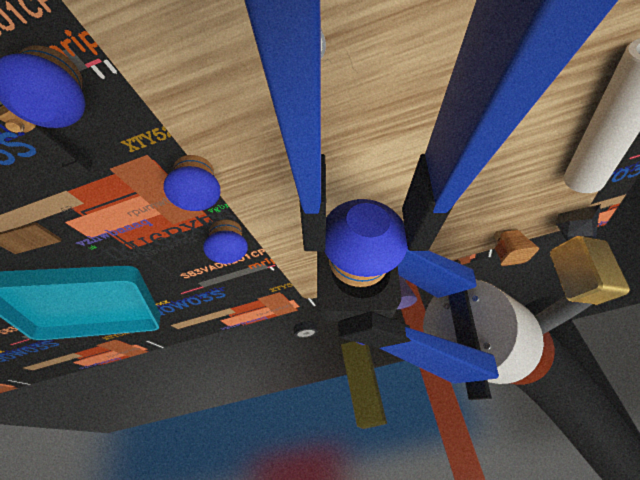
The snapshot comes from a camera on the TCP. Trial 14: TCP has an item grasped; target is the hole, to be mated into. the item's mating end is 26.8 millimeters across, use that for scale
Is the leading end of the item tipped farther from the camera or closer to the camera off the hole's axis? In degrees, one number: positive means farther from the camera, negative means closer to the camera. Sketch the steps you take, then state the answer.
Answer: Leading end at (358, 261)
30 mm back along its center line: (368, 220)
If it were straight, that would be at (365, 226)
The difference has a component of 6.5 px farther from the camera
At about 2.17 px/mm, that's 6.5 / 2.17 = 3.0 mm
Its rear end leans asin(3.0 / 30) = 6° that way, so its leading end points closer to the camera
Answer: -6

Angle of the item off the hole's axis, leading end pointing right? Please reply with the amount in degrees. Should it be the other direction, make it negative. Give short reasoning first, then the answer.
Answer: Leading end at (358, 261)
30 mm back along its center line: (368, 220)
If it were straight, that would be at (365, 226)
The difference has a component of 1.3 px right
At about 2.62 px/mm, that's 1.3 / 2.62 = 0.5 mm
Its rear end leans asin(0.5 / 30) = 1° that way, so its leading end points left
Answer: -1

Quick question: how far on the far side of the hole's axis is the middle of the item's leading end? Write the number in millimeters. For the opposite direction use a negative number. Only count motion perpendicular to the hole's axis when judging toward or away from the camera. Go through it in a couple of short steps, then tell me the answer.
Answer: Leading end at (358, 261), hole at (360, 270)
Gap along the axis ≈ 8.0 mm
Pushed straight in, it lands at (356, 269)
Its miss has a component of 0.0 px farther from the camera
Scale that way ≈ 1.89 px/mm
Offset = 0.0 / 1.89 = 0.0 mm
Answer: 0.0

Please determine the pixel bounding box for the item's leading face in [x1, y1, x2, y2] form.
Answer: [330, 239, 385, 286]

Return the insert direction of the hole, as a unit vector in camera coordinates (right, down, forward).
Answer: [0.00, 0.50, 0.87]

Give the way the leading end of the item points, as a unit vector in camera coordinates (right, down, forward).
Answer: [-0.04, 0.58, 0.82]

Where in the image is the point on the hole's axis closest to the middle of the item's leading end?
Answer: (362, 262)
